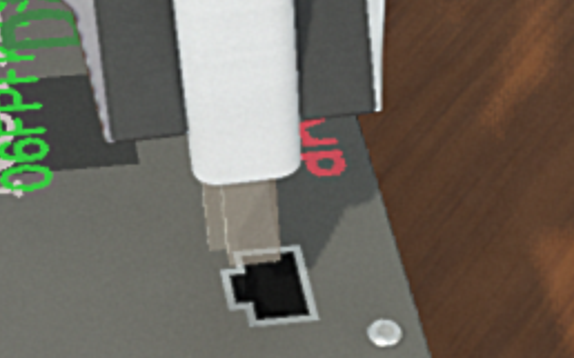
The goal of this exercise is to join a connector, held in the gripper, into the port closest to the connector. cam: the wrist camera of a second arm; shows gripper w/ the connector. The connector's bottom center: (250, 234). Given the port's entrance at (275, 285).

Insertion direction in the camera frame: [-0.03, 0.71, 0.71]
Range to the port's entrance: 27.2 cm
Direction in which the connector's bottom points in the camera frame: [0.06, 0.72, 0.69]
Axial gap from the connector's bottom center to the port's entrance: 9.8 mm
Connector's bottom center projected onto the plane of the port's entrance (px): (248, 287)
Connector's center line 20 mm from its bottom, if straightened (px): (254, 115)
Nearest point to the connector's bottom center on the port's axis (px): (278, 232)
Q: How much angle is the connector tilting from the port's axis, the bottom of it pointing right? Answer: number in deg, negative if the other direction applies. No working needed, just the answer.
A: 5
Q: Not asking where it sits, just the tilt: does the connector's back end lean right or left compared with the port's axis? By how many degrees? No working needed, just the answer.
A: 5 degrees left
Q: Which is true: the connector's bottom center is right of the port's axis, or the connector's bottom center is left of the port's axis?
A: Left
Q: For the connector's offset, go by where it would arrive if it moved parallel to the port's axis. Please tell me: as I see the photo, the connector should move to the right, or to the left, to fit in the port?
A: To the right
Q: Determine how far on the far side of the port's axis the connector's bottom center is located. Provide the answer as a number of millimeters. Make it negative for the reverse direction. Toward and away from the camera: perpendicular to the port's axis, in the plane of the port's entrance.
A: -0.6
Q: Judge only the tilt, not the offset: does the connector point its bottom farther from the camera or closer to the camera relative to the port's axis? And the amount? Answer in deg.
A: 1 degree closer
